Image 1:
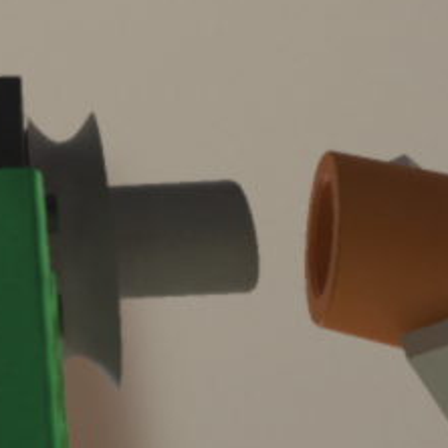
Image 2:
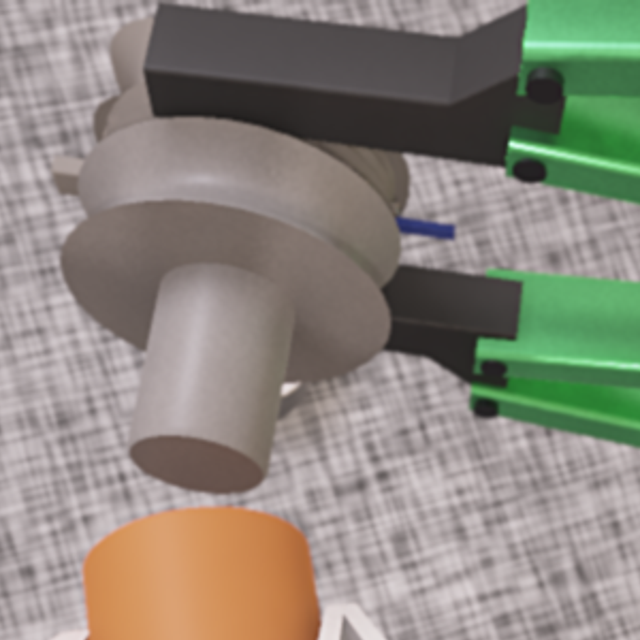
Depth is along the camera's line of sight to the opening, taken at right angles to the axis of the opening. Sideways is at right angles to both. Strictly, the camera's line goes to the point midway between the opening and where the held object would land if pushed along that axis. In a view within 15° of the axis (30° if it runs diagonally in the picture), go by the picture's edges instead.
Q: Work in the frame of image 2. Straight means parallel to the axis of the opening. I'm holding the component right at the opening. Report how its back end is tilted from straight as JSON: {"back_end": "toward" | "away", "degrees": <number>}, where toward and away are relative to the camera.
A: {"back_end": "toward", "degrees": 7}

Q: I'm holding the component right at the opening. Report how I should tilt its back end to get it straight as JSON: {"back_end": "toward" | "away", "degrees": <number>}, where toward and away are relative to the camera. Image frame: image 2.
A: {"back_end": "away", "degrees": 7}

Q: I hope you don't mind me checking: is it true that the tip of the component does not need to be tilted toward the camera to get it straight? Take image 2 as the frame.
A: No

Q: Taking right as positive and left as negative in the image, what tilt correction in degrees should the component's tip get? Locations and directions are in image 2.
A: 16°

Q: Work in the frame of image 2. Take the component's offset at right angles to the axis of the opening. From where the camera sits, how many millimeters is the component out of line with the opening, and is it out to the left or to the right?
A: 1 mm, to the right

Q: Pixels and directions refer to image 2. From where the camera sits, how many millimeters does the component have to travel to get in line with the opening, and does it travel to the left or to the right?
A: 1 mm, to the left

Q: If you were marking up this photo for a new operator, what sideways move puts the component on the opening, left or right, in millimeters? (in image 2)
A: Left, 1 mm

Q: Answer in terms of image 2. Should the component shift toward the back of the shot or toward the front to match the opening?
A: Toward the back

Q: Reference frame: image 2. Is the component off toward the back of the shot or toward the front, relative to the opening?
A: Toward the front
